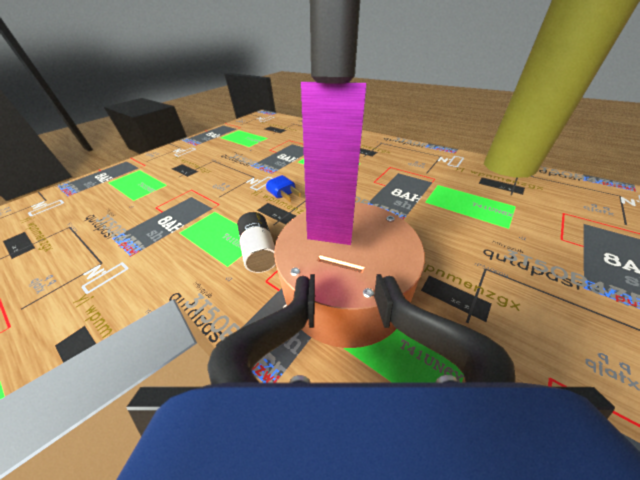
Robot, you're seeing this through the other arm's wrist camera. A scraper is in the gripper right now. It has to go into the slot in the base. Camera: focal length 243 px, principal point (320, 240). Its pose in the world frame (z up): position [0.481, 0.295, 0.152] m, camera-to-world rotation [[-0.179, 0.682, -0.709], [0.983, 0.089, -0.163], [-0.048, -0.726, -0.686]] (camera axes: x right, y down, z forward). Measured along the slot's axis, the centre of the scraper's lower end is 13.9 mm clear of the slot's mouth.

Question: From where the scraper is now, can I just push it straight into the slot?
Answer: Not yet. Tilt the scraper's tail end 2° to the left and 8° toward the viewer, pivoting on its tip. Turn it 9° clockwise, as seen from its tail end. Shift the scraper 6.2 mm to the right and 4.1 mm toward the viewer. Then guide it straight in.
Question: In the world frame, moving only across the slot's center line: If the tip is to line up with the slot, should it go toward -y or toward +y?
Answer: +y
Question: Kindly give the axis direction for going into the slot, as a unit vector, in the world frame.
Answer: [0.00, 0.00, -1.00]
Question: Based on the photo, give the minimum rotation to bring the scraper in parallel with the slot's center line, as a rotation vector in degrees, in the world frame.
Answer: [1, 8, 0]
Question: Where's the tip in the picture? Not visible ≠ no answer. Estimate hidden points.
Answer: (328, 241)
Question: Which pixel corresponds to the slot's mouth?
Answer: (340, 264)
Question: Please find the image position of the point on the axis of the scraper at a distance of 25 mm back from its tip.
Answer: (329, 200)
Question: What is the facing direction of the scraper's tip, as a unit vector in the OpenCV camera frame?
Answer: [0.00, 0.81, 0.58]
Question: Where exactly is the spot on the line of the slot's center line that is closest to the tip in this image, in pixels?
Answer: (340, 247)
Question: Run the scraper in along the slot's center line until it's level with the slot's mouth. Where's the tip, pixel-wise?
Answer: (329, 258)
